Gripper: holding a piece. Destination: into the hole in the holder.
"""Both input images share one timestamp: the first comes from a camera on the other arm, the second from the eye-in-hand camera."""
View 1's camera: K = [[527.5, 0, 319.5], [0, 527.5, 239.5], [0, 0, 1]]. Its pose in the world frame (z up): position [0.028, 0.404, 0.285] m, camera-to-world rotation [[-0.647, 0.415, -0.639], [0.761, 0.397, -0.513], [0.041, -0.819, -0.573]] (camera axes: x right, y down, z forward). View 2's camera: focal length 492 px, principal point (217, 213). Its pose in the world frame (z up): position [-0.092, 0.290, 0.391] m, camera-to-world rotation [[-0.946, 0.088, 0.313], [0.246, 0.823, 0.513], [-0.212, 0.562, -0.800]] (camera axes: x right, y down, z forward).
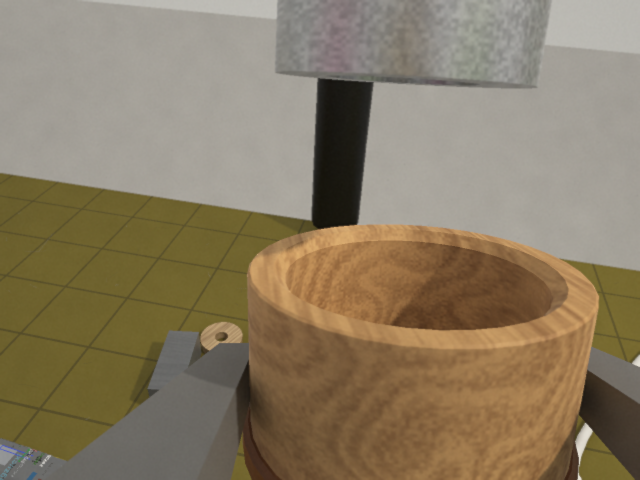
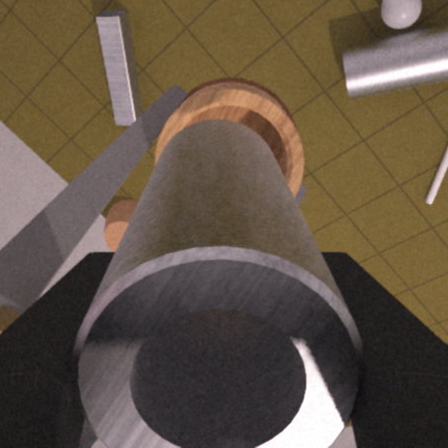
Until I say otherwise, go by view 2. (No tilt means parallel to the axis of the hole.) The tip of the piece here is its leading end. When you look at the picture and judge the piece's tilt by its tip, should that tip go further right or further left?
The tip should go further right.
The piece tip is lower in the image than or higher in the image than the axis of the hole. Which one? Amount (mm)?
Higher, 2.5 mm
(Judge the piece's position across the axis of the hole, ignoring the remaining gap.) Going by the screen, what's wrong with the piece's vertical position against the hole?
It's high
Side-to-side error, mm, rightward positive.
-3.2 mm
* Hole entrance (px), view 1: (414, 266)
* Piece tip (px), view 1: (402, 80)
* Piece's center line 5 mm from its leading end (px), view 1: (405, 46)
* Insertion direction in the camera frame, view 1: [-0.02, 0.96, 0.29]
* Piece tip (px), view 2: (216, 180)
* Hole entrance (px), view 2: (228, 165)
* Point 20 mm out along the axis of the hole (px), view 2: (227, 179)
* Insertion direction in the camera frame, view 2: [0.04, -0.33, 0.94]
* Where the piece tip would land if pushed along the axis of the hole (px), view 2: (220, 158)
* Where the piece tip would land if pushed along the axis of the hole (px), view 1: (391, 266)
